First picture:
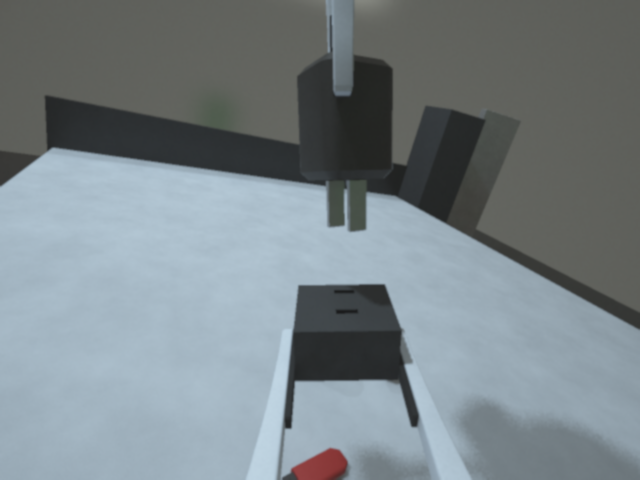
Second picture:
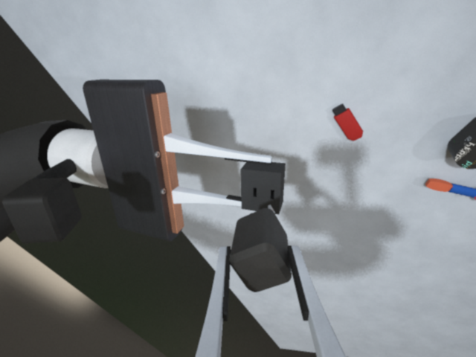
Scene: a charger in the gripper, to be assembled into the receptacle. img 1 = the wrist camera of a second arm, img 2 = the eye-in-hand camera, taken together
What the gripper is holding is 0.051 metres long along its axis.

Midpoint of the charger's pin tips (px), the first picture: (346, 229)
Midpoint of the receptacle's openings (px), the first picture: (345, 301)
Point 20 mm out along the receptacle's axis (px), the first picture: (346, 247)
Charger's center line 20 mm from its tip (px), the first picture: (345, 167)
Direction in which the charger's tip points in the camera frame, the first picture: [0.03, 0.98, 0.18]
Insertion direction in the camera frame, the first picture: [0.01, 0.93, 0.37]
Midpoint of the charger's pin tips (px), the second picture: (262, 212)
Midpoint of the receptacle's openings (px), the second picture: (263, 193)
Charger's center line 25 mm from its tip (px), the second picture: (261, 237)
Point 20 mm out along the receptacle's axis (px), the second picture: (256, 207)
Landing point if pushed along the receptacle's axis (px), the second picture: (270, 194)
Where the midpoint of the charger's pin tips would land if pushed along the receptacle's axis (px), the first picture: (345, 293)
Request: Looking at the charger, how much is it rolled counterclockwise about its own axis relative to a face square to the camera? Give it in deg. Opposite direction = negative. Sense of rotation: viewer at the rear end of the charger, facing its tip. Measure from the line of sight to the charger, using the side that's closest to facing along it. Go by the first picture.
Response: 32.9
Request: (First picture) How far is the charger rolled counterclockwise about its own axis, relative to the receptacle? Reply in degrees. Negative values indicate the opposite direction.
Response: 28.8
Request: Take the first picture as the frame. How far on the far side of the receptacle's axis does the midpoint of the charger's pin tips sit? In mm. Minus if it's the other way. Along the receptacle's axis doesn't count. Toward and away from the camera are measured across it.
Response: 4.9
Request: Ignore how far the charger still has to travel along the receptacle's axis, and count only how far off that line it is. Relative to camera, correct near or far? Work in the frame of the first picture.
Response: Near
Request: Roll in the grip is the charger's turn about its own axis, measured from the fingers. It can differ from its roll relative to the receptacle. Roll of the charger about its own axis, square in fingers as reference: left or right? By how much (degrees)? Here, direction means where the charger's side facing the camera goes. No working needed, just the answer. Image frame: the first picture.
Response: 28.6° right
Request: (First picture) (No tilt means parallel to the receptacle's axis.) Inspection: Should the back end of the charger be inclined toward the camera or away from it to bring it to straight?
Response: The back end should be inclined 11.6° toward the camera.
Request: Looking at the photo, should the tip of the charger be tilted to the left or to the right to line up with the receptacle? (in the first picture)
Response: To the left.
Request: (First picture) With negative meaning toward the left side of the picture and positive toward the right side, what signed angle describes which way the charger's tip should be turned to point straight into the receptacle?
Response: -1.7°
